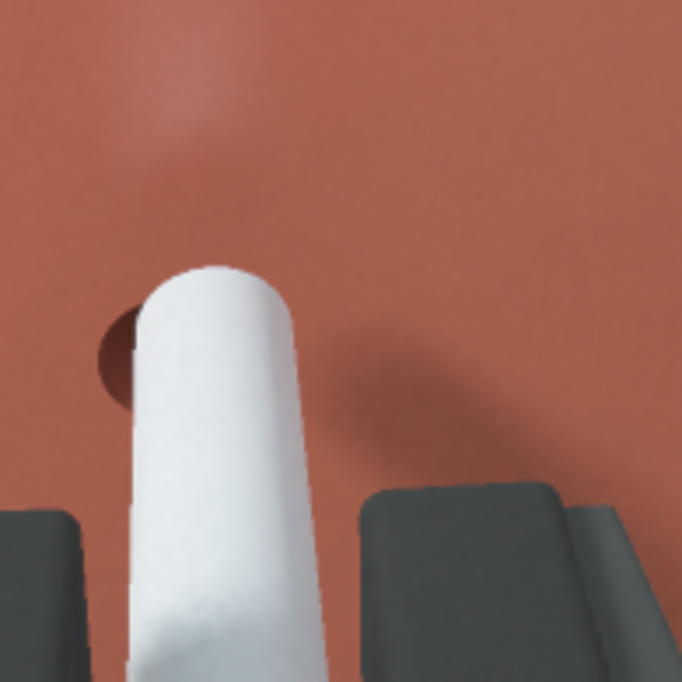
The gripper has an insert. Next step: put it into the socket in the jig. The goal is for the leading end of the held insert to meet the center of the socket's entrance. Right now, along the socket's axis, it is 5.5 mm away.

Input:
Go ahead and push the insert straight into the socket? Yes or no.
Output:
No. Shift the insert 2 mm left and 6 mm farther from the camera. Then guide it straight in.
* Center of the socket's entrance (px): [171, 360]
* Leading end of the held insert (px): [214, 334]
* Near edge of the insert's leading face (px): [212, 267]
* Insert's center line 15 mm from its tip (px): [224, 598]
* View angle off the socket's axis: 40 degrees
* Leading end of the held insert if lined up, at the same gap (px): [172, 441]
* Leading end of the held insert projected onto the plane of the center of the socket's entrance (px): [211, 258]
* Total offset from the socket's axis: 6 mm
